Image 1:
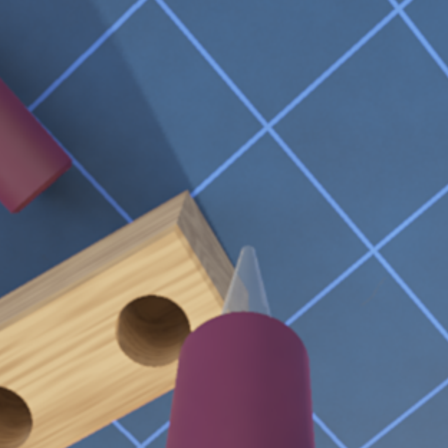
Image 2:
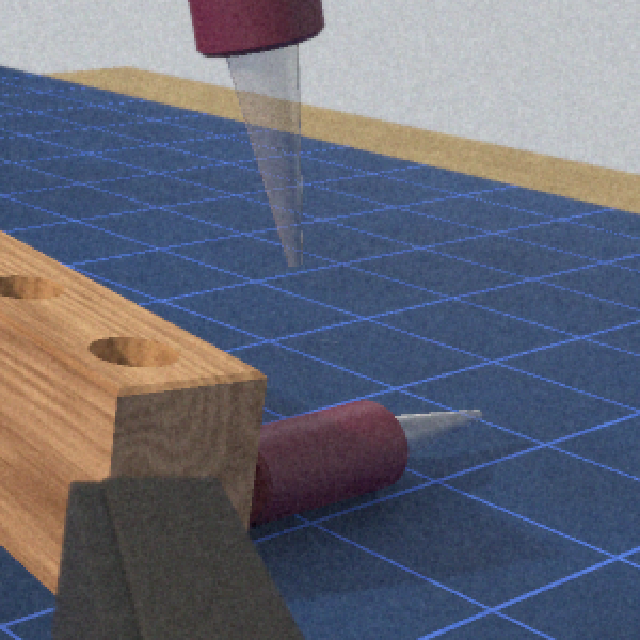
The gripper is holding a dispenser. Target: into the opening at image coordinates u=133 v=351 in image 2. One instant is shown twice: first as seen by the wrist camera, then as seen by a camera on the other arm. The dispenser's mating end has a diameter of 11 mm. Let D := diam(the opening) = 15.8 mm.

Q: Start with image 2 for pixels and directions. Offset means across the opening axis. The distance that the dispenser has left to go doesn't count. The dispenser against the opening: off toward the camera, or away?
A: toward the camera
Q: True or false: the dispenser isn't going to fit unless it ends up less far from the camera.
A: False
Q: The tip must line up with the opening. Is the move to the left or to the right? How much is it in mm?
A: 24.3 mm left
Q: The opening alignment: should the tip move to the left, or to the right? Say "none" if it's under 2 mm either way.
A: left
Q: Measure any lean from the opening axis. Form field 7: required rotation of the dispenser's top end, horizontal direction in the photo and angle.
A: Right, 15°
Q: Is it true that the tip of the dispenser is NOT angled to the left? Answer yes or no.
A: yes
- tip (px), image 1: [248, 251]
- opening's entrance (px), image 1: [153, 331]
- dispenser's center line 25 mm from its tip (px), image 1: [245, 326]
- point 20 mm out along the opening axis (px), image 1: [143, 363]
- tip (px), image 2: [295, 264]
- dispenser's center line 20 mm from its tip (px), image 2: [276, 140]
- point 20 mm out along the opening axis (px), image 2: [144, 242]
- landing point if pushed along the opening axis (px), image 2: [277, 401]
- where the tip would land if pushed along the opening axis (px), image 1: [246, 226]
